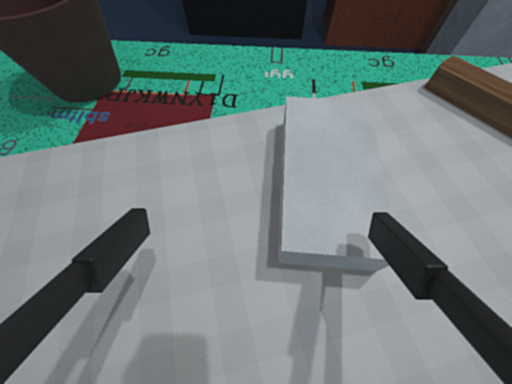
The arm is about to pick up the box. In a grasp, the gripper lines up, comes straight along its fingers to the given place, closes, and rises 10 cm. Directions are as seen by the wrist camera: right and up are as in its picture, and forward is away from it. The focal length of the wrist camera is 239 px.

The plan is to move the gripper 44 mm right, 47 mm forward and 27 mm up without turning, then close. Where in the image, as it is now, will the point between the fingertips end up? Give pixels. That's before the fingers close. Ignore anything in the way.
[325, 172]

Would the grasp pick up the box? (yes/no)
yes
